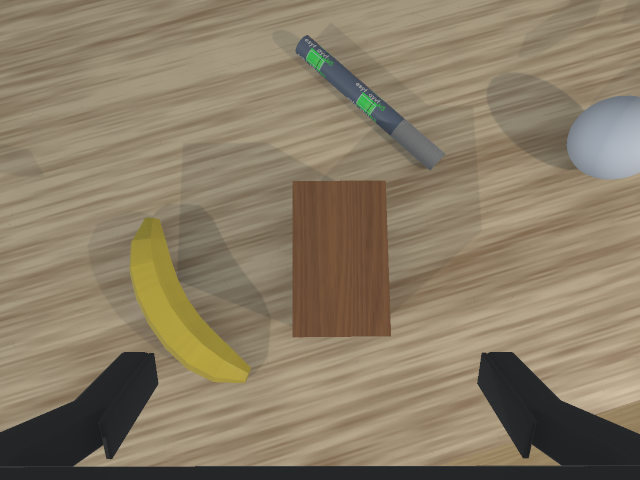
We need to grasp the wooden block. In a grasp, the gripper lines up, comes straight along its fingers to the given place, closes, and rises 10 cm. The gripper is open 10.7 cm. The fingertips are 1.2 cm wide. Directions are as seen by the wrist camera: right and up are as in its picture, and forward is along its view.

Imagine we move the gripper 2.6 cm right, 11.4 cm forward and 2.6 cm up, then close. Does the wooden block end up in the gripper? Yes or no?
Yes
